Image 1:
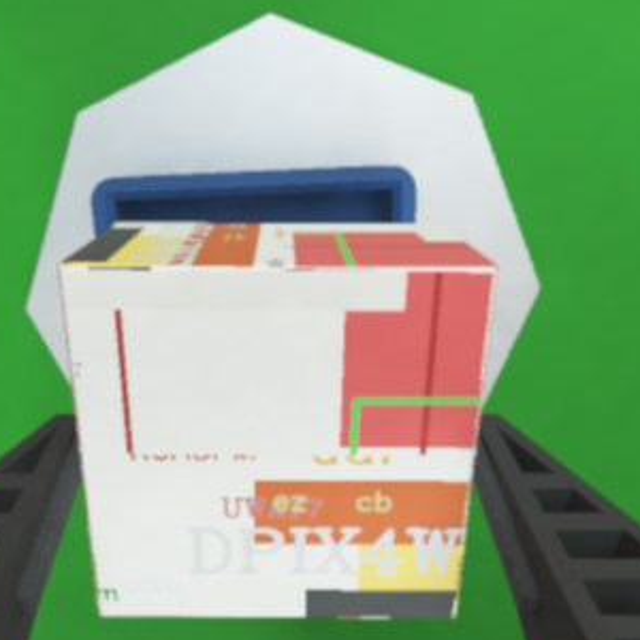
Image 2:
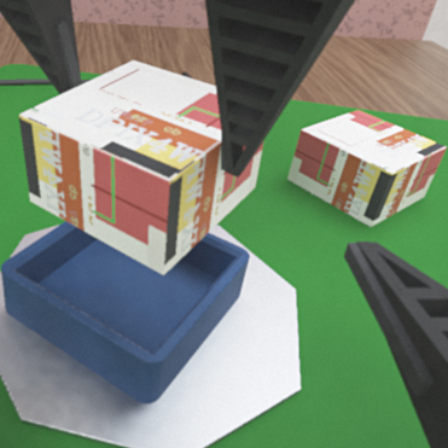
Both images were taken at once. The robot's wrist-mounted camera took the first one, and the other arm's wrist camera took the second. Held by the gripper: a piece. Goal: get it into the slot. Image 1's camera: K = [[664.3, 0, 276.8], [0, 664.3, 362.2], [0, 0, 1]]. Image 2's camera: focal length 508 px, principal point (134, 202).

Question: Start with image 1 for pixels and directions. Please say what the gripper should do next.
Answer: Swing the piece's rear end 4° up in the image, pivoting on its leading end. Turn it 3° counterclockwise, as seen from its rear end. Move the piece 4.6 mm left. Then slide it straight in.
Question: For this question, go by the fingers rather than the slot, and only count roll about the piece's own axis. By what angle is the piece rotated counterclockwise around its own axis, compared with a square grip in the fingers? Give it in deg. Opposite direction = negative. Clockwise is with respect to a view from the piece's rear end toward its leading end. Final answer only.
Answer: 0
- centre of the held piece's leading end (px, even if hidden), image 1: (278, 372)
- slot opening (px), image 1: (260, 331)
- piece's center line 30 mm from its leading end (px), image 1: (277, 442)
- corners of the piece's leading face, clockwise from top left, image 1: (121, 226), (436, 227), (413, 498), (143, 497)
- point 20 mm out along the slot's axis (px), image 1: (257, 353)
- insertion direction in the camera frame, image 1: [0.00, -0.28, 0.96]
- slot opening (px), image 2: (130, 259)
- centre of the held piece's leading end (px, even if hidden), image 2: (145, 195)
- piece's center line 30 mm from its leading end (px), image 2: (147, 124)
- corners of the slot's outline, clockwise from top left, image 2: (14, 266), (115, 197), (237, 253), (151, 349)
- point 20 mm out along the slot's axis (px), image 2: (133, 221)
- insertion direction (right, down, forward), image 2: [-0.07, 0.83, 0.56]
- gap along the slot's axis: 34.2 mm
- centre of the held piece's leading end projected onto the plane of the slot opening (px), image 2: (138, 264)
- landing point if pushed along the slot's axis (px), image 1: (278, 332)
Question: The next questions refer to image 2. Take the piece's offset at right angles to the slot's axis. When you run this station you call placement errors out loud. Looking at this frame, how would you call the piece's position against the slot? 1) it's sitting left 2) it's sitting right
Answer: 2
